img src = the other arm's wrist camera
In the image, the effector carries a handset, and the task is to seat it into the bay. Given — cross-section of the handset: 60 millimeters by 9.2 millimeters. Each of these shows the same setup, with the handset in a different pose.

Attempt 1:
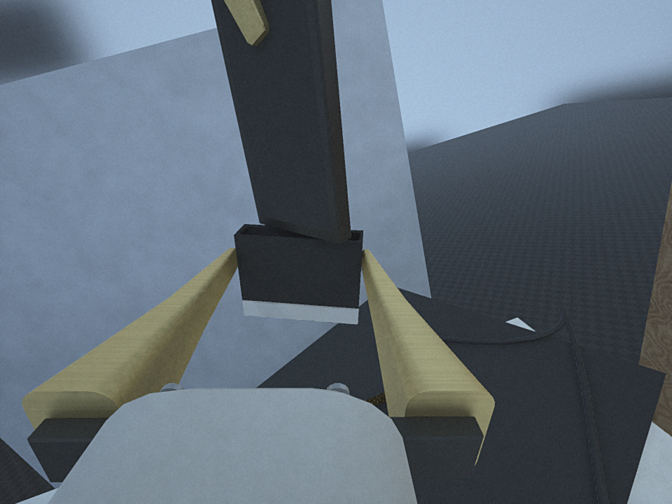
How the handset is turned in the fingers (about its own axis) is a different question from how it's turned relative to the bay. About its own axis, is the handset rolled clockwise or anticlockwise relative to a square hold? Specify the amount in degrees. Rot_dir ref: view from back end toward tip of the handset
0°
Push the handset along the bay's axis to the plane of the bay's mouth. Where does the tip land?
[301, 234]

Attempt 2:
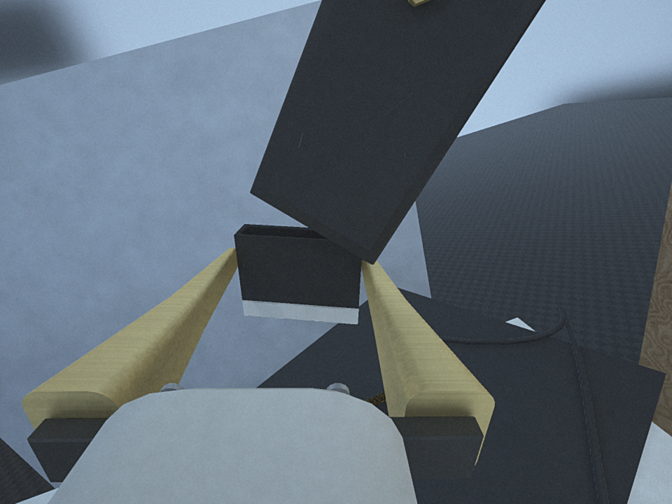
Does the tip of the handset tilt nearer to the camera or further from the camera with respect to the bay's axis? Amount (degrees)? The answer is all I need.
6° further
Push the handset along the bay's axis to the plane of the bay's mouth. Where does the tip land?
[314, 259]

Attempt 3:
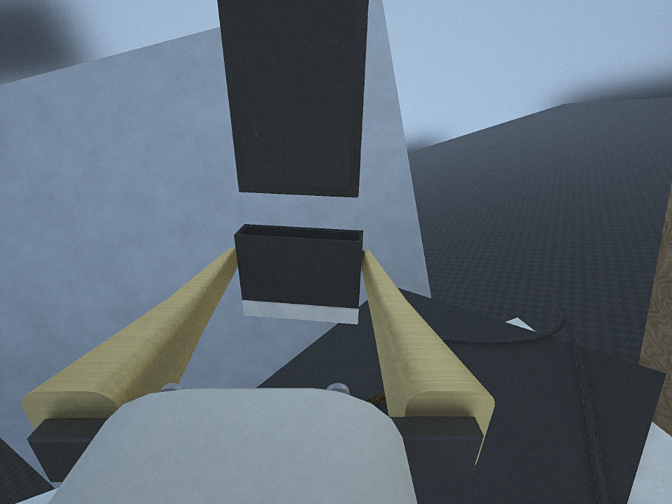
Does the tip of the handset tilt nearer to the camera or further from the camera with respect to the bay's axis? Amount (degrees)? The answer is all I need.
0°
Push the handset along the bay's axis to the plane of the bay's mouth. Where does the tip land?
[300, 232]

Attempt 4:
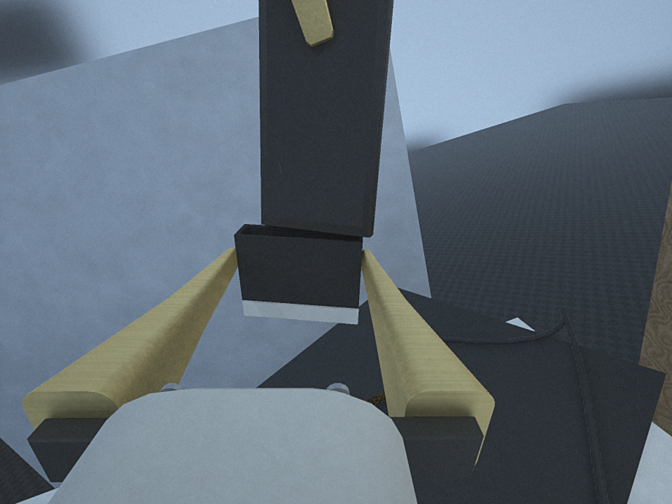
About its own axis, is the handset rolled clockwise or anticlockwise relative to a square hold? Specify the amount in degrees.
12° clockwise
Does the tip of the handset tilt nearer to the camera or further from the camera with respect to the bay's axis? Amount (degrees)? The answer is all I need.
9° nearer
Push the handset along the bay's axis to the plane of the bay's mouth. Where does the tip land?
[315, 234]

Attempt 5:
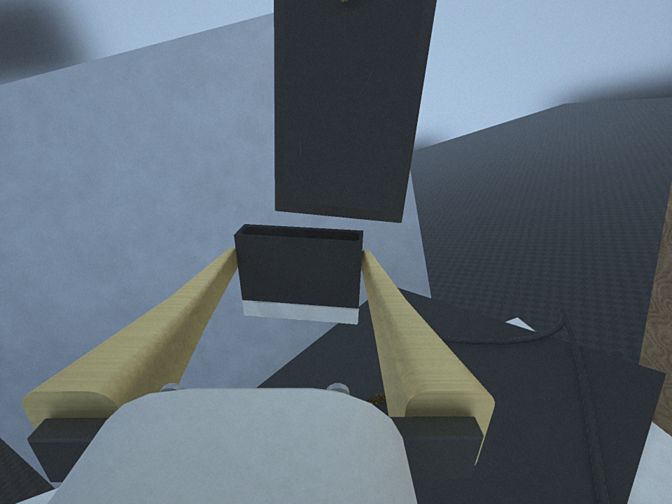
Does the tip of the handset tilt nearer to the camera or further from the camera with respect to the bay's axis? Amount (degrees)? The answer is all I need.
2° nearer
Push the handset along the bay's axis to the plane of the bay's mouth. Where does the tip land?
[337, 242]
